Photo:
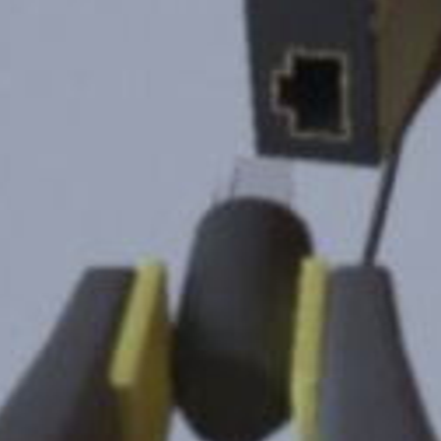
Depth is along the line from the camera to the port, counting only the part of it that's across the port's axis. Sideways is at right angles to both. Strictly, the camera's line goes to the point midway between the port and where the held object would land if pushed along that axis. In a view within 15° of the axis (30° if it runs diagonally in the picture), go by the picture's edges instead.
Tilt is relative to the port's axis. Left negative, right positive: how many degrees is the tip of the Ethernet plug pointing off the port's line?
-9°
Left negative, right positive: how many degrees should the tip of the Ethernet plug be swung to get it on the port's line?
9°
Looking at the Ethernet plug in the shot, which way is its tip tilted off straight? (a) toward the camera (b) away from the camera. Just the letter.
b
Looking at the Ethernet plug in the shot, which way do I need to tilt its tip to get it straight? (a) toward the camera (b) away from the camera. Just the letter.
a
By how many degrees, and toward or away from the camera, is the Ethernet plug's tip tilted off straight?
12 degrees, away from the camera.
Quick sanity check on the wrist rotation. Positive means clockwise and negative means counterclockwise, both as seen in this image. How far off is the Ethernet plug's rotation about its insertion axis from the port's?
6°
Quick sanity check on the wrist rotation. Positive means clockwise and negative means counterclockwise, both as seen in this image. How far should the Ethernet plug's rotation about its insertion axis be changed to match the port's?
-6°
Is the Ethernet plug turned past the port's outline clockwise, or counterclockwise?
clockwise
